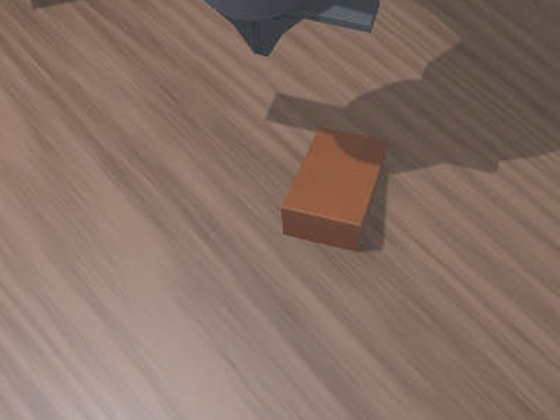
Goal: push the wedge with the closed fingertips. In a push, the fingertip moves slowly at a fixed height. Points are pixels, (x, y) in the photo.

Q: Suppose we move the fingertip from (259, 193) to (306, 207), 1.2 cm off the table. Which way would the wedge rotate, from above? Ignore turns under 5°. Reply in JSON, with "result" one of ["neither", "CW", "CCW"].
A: {"result": "CCW"}
